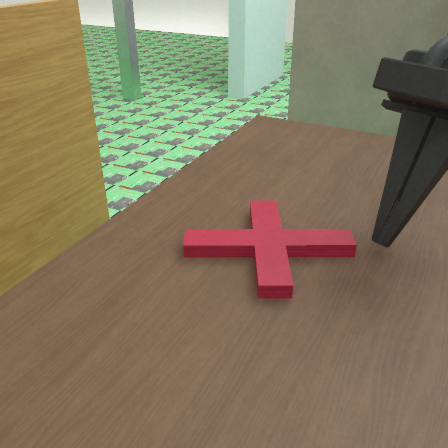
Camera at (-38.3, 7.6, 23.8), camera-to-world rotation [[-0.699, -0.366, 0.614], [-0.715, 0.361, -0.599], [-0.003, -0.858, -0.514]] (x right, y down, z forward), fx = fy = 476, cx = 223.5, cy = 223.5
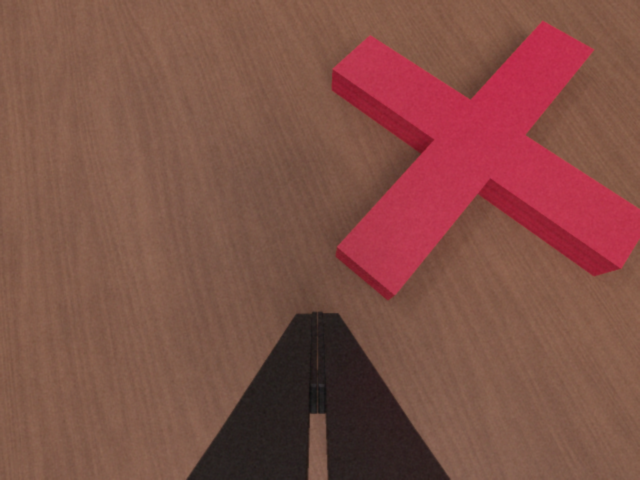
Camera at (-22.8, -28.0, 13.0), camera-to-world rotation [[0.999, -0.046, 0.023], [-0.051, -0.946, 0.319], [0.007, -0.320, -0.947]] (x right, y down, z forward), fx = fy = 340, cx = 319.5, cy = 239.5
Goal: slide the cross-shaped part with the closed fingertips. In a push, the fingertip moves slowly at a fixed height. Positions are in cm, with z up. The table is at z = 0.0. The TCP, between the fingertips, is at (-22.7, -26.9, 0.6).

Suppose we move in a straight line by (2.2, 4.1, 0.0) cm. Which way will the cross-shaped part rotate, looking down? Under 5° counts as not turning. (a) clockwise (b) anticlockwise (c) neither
a

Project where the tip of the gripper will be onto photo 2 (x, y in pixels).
(368, 213)

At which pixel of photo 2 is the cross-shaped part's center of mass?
(473, 146)

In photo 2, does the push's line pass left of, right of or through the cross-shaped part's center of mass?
Left of it
